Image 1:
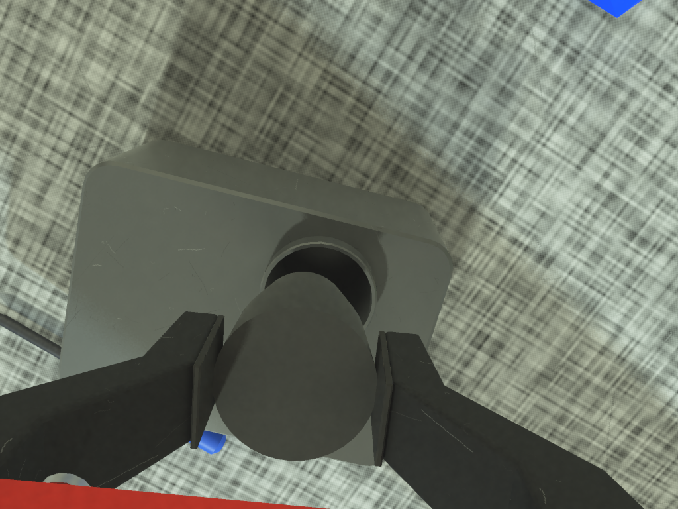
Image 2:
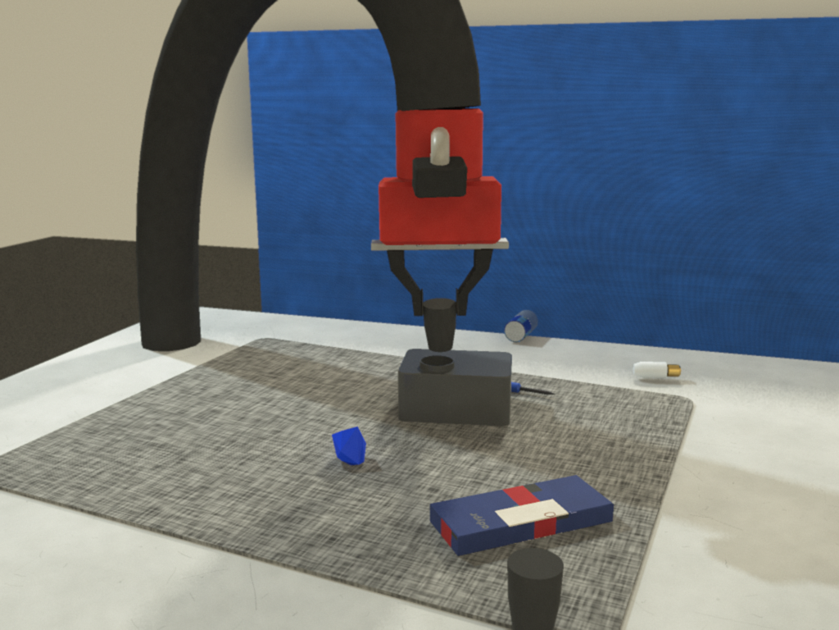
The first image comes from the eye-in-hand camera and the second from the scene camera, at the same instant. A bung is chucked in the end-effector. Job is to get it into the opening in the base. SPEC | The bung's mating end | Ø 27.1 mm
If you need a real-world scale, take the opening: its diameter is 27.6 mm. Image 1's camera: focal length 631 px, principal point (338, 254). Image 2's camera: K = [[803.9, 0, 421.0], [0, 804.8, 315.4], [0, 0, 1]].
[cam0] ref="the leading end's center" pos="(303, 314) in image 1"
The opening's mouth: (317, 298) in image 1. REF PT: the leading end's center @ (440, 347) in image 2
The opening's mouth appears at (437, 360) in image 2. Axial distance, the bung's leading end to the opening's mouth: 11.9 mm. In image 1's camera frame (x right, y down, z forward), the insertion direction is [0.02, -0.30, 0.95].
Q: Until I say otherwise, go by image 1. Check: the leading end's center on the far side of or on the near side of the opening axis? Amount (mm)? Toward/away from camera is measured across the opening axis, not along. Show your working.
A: Image 1: leading end at (303, 314), opening at (317, 298)
Image 2: leading end at (440, 347), opening at (437, 360)
Let g be the gap along the axis, d the offset away from image 1's camera, and s the offset to the right in image 1
s ≈ -2.9 mm
In image 1 it looks 4.1 mm out along the axis: 0.37 g + 0.93 d + 0.02 s = 4.1
In image 2 it looks 11.2 mm out along the axis: 0.95 g + 0.32 d = 11.2
Solving: g = 11.9 mm, d = -0.3 mm
Answer: Near side, 0.3 mm

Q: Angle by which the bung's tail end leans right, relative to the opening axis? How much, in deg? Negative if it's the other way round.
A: 1

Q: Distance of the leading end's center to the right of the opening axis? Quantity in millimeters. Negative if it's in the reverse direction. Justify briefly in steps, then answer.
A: Leading end at (303, 314), opening at (317, 298)
Gap along the axis ≈ 11.9 mm
Pushed straight in, it lands at (306, 296)
Its miss has a component of 11.6 px left
Scale that way ≈ 3.94 px/mm
Offset = 11.6 / 3.94 = 2.9 mm
Answer: -2.9

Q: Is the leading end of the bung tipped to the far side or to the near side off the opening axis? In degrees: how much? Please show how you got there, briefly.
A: If it were straight, the bung would be seen about 23° from end-on
It's seen about 18° from end-on
Its tail end leans 23 - 18 = 5° to the near side, so its leading end points to the far side
Answer: Far side, 5°
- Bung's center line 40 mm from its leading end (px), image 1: (295, 385)
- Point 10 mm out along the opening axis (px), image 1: (315, 314)
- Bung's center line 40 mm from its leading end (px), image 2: (439, 303)
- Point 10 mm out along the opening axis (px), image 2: (437, 349)
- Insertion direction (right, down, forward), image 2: [0.00, 0.96, 0.26]
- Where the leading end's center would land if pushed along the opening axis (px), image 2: (440, 360)
